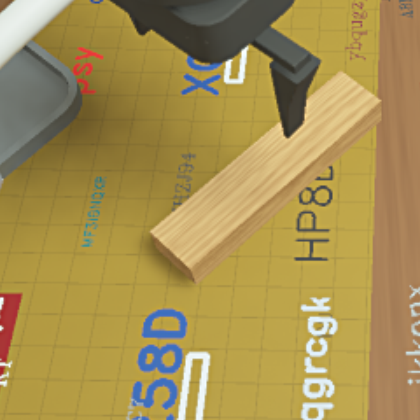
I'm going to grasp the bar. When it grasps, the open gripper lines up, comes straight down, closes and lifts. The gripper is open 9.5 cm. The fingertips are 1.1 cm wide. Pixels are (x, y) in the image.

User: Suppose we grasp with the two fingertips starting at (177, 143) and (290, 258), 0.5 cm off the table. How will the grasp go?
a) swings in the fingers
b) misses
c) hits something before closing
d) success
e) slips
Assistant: d
